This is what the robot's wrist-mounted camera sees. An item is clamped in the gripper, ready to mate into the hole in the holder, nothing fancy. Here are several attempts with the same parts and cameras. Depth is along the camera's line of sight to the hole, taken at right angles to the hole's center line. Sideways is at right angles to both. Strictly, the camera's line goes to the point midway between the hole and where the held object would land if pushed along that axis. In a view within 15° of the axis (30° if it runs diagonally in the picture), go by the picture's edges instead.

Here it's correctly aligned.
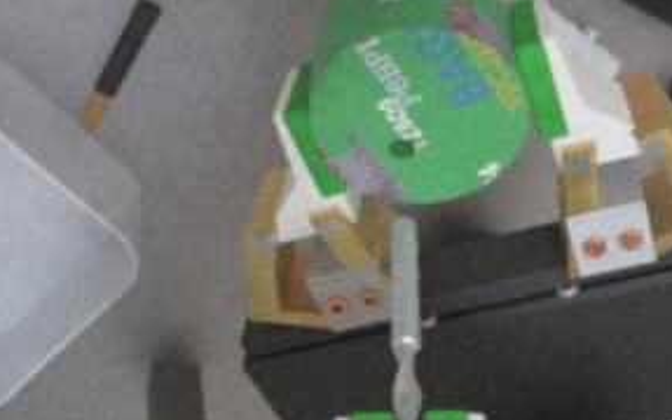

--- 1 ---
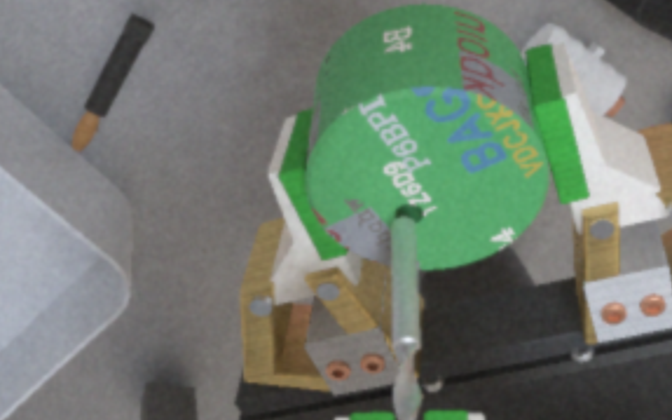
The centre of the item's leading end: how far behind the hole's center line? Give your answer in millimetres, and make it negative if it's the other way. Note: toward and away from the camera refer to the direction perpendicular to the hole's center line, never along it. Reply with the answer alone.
0.5

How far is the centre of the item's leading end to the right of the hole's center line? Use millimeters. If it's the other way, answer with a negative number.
-1.0
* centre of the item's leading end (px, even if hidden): (403, 224)
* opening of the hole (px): (409, 214)
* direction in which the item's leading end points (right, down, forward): [-0.05, -0.79, 0.61]
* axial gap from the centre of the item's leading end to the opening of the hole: 1.9 mm

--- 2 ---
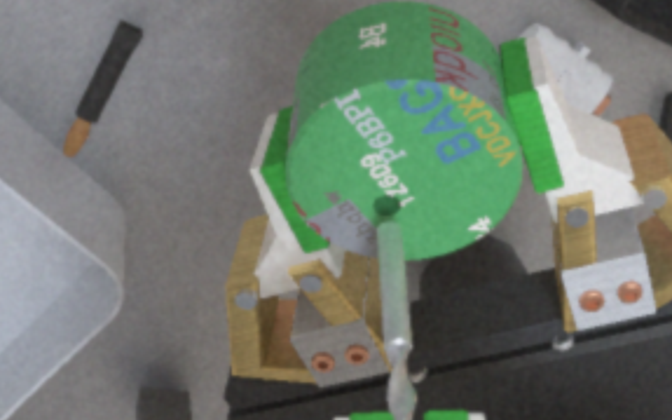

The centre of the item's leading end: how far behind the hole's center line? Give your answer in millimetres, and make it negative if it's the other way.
0.0

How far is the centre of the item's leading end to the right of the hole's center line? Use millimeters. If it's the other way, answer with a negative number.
0.2
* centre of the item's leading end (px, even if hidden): (388, 228)
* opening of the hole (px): (387, 205)
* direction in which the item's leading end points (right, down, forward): [-0.10, -0.77, 0.63]
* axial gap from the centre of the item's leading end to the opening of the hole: 5.9 mm

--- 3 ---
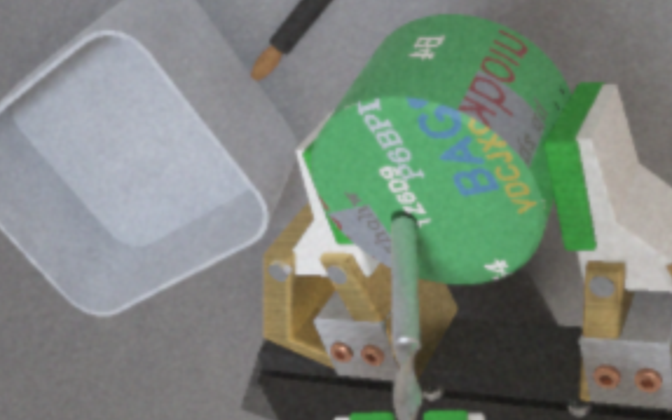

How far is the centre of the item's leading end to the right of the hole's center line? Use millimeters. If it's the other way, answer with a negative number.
0.1
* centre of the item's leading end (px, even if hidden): (403, 224)
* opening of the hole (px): (404, 221)
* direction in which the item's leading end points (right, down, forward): [-0.05, -0.79, 0.61]
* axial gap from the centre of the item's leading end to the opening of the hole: 0.7 mm
